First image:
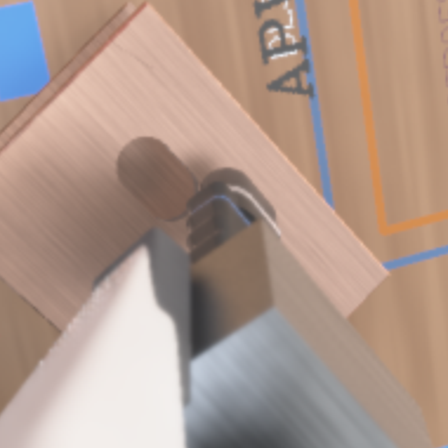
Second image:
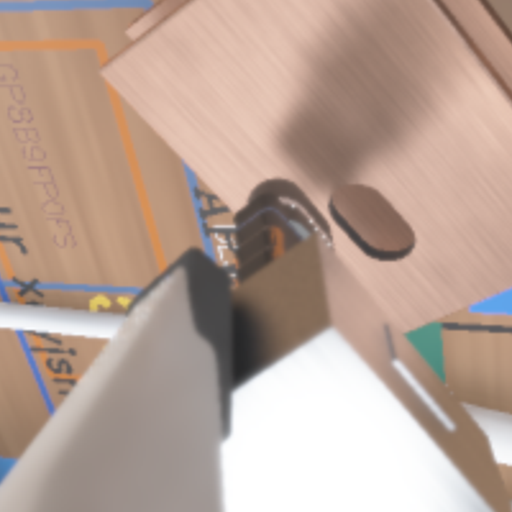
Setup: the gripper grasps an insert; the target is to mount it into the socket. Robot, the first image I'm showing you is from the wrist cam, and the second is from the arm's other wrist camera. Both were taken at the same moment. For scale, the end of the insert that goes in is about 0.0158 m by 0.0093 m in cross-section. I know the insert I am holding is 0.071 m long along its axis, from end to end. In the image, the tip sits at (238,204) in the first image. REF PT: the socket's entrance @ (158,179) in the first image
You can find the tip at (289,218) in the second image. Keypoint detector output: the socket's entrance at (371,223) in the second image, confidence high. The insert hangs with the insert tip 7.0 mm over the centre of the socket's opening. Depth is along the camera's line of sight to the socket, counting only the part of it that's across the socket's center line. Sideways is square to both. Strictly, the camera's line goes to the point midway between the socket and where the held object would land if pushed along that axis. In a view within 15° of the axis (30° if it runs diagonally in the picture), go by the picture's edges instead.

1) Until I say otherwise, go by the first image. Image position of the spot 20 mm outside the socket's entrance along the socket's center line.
(191,198)
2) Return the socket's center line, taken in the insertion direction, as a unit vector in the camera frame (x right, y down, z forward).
[-0.28, -0.26, 0.92]
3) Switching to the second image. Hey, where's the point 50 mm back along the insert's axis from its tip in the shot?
(310,397)
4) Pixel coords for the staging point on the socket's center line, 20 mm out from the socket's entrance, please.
(346,307)
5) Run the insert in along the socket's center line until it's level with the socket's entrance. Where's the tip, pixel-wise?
(299,191)
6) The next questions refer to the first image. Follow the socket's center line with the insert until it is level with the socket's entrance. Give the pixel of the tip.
(224,198)
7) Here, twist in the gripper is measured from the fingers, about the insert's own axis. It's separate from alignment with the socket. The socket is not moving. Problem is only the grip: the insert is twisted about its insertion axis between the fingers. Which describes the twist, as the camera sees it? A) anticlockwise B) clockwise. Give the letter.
B
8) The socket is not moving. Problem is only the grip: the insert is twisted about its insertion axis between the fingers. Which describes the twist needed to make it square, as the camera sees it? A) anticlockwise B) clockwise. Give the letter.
A
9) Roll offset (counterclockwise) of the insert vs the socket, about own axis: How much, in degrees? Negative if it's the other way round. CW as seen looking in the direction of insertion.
-2.8
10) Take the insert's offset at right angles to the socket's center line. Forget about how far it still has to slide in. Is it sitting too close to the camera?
No
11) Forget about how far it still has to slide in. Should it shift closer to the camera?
Yes
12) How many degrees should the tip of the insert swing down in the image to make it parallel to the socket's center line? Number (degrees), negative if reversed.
20.9
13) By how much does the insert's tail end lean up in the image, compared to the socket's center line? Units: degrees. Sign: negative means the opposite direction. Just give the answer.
-20.9
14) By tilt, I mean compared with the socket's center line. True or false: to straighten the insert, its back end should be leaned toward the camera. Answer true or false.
false
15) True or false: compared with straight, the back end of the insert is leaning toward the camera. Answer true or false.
true
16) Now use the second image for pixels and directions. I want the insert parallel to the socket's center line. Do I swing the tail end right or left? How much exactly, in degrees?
left, 12.4°
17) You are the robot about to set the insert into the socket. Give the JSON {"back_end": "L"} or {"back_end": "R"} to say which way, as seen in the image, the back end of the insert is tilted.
{"back_end": "R"}
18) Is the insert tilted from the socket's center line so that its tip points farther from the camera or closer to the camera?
farther
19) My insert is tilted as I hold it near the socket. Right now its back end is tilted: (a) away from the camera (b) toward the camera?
b
